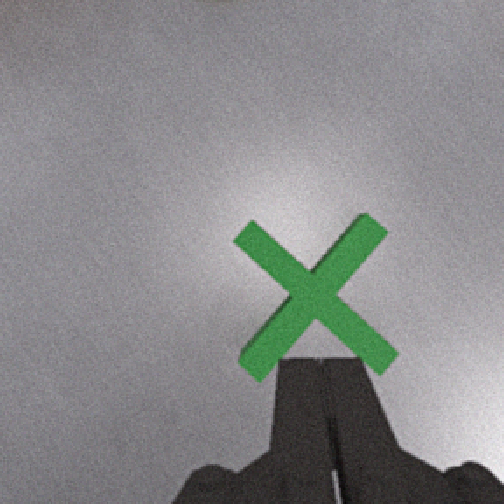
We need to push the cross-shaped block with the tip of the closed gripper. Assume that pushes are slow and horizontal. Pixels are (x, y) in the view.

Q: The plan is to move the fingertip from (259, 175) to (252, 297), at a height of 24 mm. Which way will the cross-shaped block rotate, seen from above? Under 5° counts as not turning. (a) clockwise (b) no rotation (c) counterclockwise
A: c
